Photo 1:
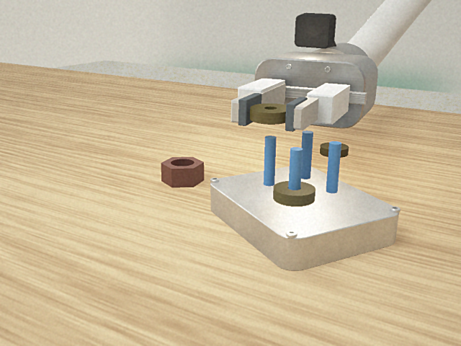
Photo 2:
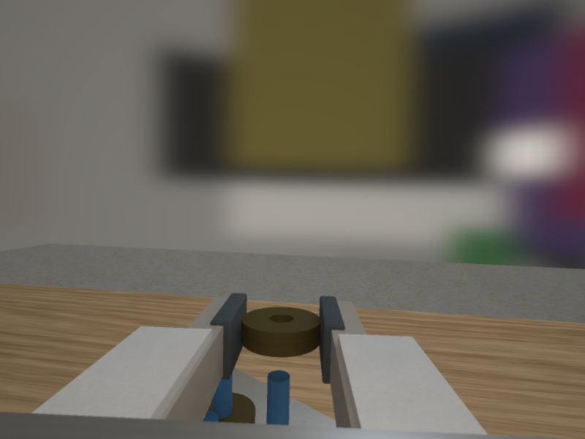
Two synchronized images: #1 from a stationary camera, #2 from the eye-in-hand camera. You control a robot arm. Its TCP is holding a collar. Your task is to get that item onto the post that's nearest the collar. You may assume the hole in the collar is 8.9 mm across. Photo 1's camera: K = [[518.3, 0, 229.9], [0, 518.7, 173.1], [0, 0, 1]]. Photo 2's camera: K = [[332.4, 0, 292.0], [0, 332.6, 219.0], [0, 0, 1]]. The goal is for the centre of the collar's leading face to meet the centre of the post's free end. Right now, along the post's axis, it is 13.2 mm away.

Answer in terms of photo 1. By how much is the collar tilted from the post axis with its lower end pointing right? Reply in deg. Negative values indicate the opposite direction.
0.6
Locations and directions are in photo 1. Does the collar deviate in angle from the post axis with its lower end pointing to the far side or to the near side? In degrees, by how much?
Far side, 1.7 degrees
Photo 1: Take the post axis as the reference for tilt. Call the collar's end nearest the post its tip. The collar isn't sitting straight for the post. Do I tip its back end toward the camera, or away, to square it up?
Away
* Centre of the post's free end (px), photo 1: (270, 137)
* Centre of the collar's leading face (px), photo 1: (270, 119)
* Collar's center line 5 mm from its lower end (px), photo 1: (270, 112)
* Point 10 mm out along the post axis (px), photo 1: (271, 123)
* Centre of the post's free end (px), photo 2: (278, 376)
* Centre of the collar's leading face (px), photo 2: (280, 340)
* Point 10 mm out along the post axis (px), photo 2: (279, 349)
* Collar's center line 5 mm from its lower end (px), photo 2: (281, 326)
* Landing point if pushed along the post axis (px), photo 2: (280, 375)
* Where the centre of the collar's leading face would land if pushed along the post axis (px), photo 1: (269, 137)
